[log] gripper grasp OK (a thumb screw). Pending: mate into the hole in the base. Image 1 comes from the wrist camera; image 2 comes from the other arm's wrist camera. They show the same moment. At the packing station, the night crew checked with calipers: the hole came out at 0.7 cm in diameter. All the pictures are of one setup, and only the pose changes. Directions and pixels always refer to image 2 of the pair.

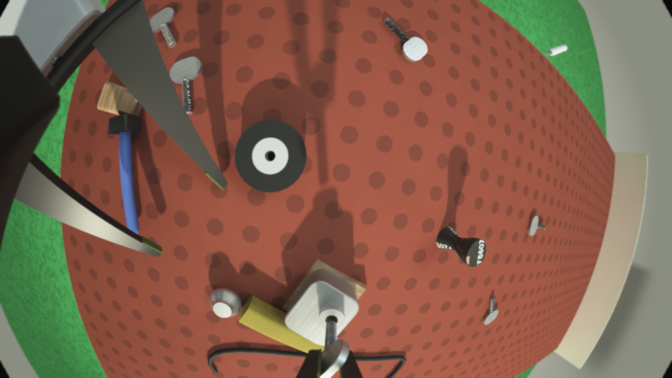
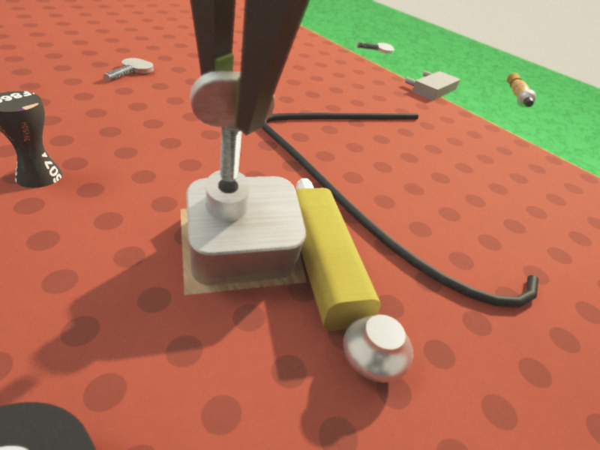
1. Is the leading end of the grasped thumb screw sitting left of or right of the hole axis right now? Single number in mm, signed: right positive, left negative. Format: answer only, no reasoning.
0.0
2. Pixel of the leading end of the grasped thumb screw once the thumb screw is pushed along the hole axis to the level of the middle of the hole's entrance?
(228, 185)

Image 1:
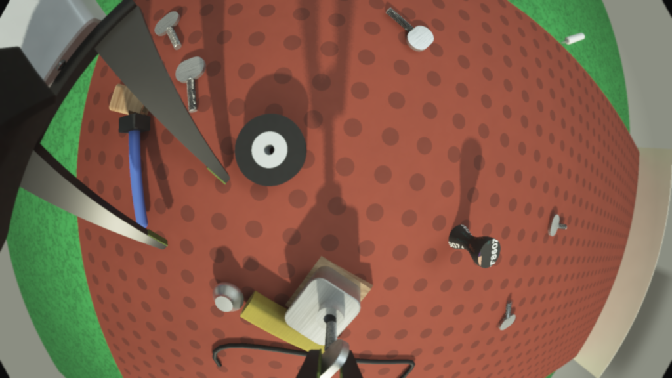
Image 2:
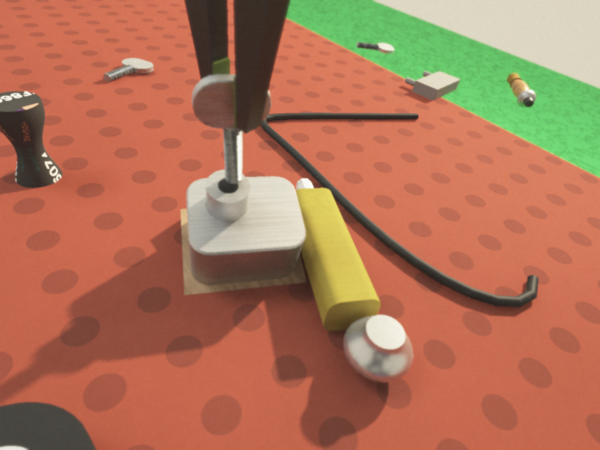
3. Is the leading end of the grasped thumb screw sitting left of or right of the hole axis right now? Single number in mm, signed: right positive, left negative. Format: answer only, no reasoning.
+1.7
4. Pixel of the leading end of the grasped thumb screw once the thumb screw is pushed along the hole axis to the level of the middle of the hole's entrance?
(233, 179)

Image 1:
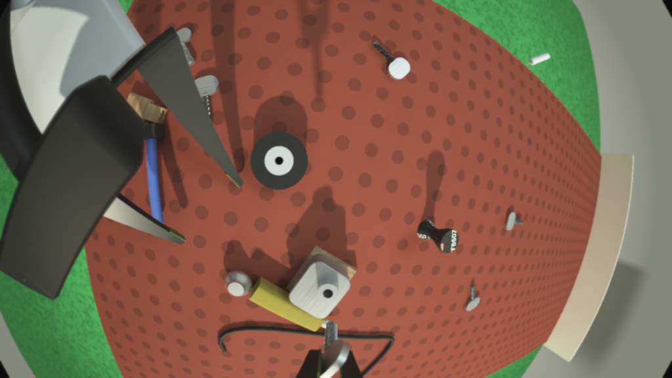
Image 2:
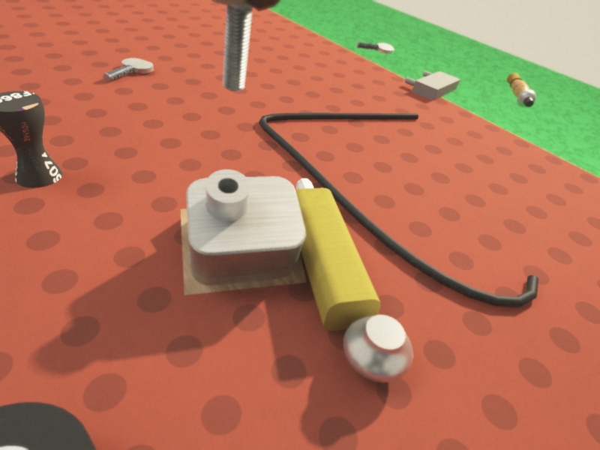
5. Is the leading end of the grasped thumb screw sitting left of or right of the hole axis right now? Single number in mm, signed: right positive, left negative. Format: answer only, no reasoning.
-0.2
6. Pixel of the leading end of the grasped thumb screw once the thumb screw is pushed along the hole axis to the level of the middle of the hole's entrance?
(227, 179)
